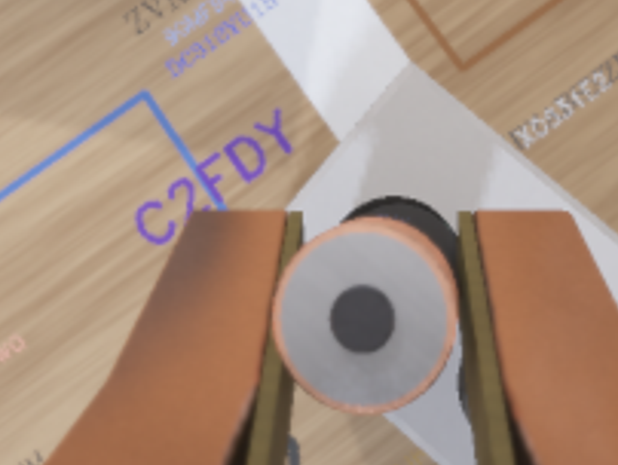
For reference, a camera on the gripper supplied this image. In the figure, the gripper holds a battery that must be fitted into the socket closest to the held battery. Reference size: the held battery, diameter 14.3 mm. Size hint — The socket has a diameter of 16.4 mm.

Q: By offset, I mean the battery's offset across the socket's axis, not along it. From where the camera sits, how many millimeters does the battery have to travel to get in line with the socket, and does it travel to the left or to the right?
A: 0.6 mm, to the left
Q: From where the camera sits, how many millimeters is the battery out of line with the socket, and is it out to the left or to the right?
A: 0.6 mm, to the right
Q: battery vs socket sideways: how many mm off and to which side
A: 0.6 mm, right
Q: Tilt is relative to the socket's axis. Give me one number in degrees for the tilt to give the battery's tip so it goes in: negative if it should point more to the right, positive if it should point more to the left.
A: +4°
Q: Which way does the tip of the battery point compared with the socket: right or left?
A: Right
